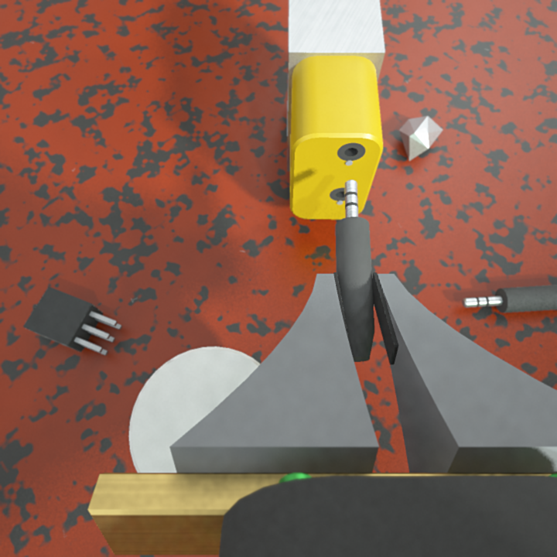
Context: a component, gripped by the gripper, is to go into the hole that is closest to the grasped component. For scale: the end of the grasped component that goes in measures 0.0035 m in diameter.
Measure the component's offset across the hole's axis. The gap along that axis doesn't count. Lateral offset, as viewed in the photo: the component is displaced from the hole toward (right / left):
Left
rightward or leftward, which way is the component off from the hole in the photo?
leftward
